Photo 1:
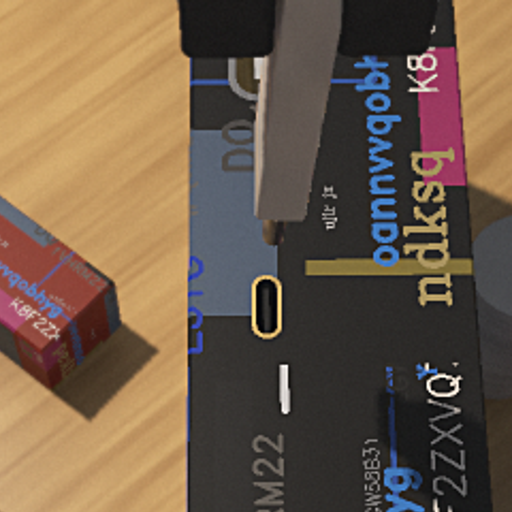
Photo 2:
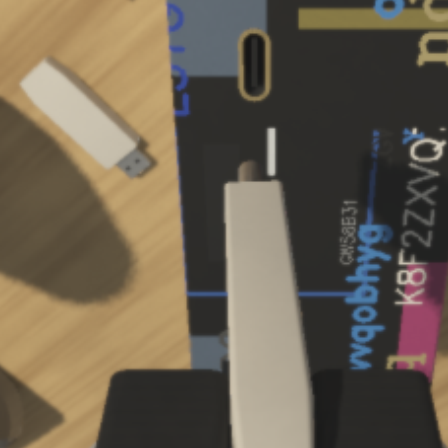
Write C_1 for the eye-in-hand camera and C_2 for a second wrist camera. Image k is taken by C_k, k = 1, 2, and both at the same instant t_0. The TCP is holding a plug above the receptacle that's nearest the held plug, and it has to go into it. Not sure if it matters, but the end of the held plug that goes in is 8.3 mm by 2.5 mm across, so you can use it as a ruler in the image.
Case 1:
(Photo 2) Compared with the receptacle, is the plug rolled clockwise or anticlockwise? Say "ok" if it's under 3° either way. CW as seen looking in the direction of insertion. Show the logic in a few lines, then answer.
Across its tip, its midline runs from (238, 195) to (262, 194)
Matched to the receptacle, that would run from (238, 195) to (262, 194)
So it's rolled about 0°
Final answer: ok

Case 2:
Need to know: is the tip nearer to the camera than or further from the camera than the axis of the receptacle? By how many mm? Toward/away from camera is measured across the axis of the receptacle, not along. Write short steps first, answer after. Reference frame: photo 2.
Photo 2: tip at (250, 194), receptacle at (254, 65)
Photo 1: tip at (272, 216), receptacle at (266, 306)
Let g be the gap along the axis, d the offset away from photo 2's camera, and s the offset to the right in photo 2
s ≈ 0.2 mm
In photo 2 it looks 13.2 mm out along the axis: 0.39 g + 0.92 d = 13.2
In photo 1 it looks 10.1 mm out along the axis: 0.54 g - 0.84 d + 0.01 s = 10.1
Solving: g = 24.7 mm, d = 3.9 mm
Final answer: further, 3.9 mm

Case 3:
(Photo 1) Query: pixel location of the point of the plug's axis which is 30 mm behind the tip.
(303, 11)

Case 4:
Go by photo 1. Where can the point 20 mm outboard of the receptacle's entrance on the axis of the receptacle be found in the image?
(271, 213)

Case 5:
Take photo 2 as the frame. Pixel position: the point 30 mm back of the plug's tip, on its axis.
(268, 413)

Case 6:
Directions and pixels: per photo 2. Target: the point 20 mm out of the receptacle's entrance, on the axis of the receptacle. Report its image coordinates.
(251, 139)

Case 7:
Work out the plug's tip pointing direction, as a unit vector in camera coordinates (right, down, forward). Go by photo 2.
[-0.06, -0.53, 0.85]

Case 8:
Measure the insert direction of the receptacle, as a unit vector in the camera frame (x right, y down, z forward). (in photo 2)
[0.00, -0.53, 0.85]

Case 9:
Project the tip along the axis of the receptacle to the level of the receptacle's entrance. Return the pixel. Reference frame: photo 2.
(254, 94)

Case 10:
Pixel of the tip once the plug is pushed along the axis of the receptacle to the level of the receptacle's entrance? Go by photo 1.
(267, 331)
